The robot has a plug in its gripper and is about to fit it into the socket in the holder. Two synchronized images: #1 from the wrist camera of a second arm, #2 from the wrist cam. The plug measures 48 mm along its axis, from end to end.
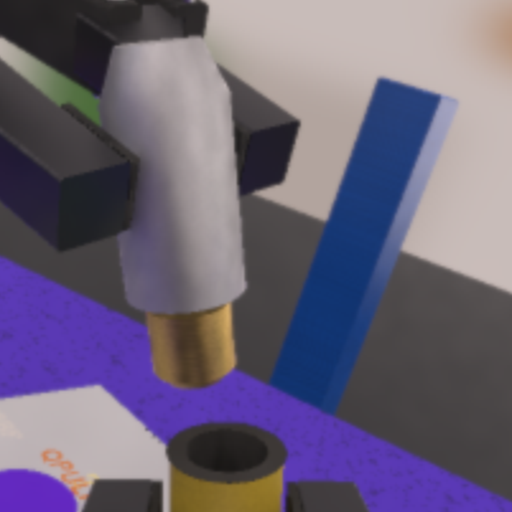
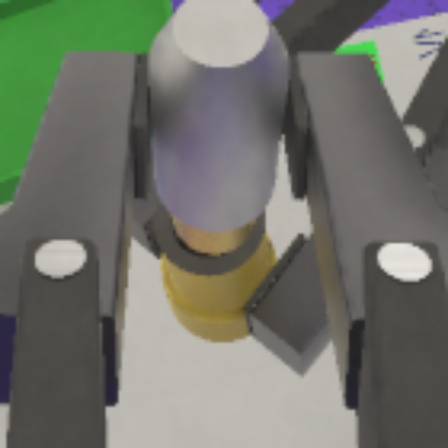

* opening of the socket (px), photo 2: (209, 220)
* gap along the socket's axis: 11.0 mm
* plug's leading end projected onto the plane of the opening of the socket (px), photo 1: (195, 439)
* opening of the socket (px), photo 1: (226, 450)

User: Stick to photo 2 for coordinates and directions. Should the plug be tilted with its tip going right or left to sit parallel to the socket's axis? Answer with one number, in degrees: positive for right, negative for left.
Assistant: 6

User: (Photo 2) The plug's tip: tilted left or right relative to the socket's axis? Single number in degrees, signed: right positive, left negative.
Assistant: -6
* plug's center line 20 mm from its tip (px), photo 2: (215, 151)

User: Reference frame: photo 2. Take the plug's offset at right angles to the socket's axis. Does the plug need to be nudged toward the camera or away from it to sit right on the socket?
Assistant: Away from it

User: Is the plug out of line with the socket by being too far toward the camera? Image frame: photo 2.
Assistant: Yes
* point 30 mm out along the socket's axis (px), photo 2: (188, 117)
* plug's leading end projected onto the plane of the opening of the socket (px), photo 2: (219, 252)
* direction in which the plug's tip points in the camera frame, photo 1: [0.10, 0.91, 0.39]
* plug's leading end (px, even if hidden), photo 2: (212, 219)
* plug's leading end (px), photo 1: (195, 375)

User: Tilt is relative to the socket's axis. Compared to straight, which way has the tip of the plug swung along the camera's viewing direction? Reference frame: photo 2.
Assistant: Away from the camera

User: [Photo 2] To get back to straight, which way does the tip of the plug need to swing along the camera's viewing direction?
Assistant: Toward the camera
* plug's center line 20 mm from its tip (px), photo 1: (181, 251)
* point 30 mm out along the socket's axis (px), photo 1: (230, 261)

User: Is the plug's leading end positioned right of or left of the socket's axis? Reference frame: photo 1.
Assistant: left

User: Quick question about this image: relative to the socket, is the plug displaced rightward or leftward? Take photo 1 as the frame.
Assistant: It's displaced leftward.
